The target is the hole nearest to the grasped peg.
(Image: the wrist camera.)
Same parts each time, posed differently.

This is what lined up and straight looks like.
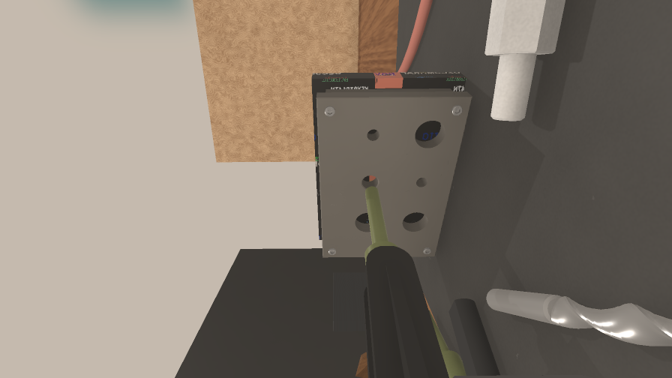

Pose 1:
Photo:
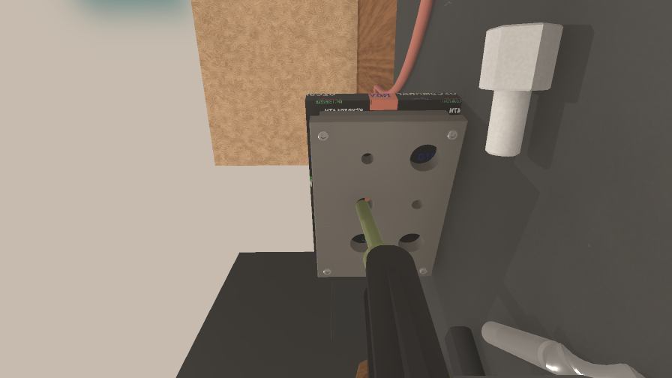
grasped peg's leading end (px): (362, 205)

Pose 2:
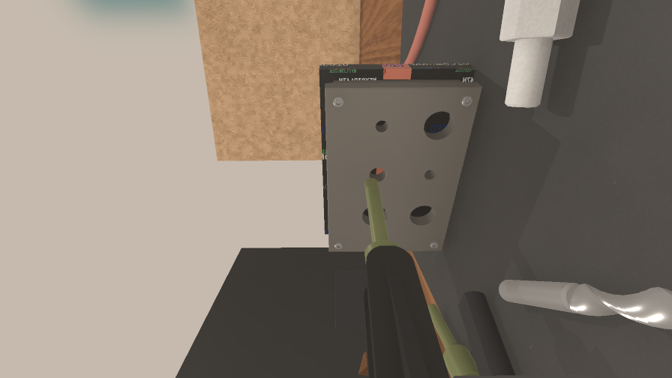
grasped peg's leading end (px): (371, 183)

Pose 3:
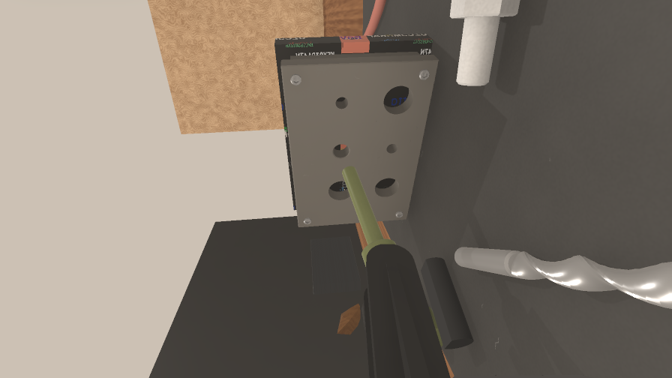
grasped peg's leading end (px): (348, 171)
